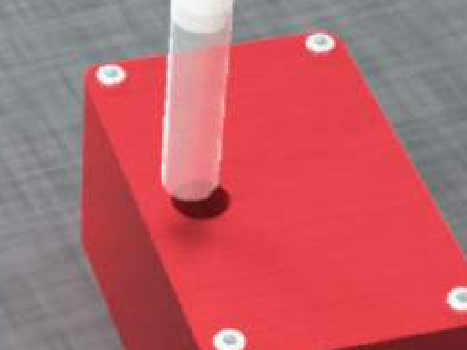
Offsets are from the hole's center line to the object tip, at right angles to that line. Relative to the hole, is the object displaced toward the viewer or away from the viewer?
Toward the viewer

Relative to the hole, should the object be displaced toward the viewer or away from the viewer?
Away from the viewer

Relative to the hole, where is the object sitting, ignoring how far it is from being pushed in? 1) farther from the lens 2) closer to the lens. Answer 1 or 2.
2

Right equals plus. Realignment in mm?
2.4 mm

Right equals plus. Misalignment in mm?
-2.4 mm
